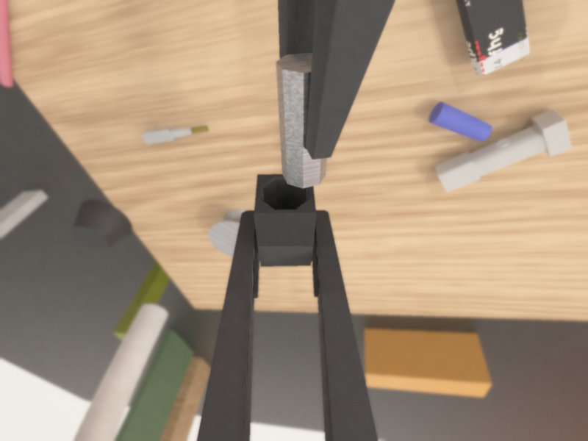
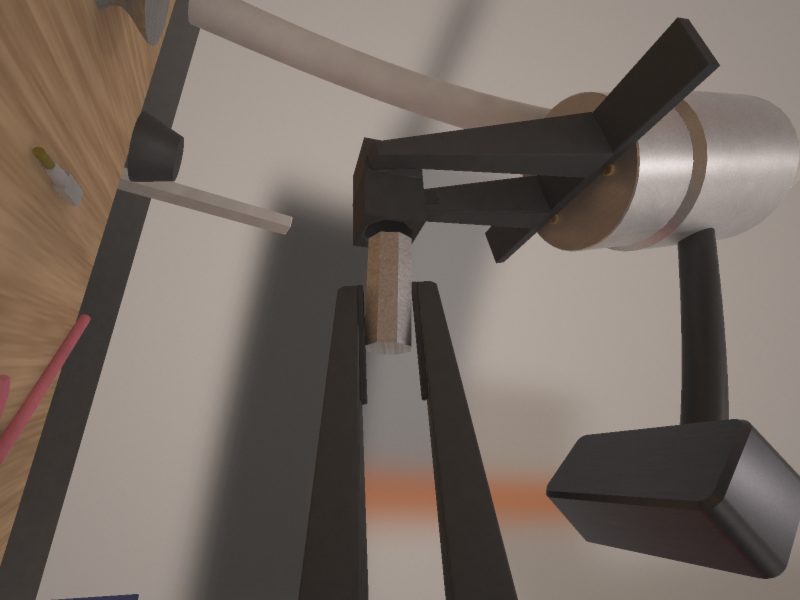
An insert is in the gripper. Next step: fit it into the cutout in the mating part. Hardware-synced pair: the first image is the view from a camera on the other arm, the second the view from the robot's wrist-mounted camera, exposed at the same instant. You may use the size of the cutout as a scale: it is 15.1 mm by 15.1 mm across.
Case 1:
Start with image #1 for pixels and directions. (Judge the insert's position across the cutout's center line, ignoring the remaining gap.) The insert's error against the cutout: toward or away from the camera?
Away
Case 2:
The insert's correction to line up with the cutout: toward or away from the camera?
Toward
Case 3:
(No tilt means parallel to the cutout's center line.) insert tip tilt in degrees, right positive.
2
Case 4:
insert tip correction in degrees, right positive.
-2
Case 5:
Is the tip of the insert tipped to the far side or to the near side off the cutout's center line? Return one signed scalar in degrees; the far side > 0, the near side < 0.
-3
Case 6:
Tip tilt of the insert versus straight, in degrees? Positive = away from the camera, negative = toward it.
-3°
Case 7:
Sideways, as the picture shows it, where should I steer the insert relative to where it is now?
Further left
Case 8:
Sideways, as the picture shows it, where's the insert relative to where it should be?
Too far right
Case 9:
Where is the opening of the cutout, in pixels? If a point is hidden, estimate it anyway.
(285, 192)
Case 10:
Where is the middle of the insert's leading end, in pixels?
(303, 174)
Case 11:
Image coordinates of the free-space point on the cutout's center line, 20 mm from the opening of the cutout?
(284, 141)
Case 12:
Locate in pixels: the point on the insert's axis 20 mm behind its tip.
(304, 116)
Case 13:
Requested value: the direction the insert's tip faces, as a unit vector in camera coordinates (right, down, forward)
[0.02, 0.69, 0.72]
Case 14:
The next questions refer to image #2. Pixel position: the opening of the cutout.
(388, 234)
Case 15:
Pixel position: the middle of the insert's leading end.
(390, 242)
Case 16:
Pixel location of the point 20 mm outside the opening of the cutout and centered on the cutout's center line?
(390, 289)
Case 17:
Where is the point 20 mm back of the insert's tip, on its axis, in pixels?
(389, 302)
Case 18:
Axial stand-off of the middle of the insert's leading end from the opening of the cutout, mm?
7 mm
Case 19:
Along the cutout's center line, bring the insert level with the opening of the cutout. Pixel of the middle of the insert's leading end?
(389, 224)
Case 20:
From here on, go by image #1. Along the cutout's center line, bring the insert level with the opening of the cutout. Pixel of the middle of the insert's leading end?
(303, 189)
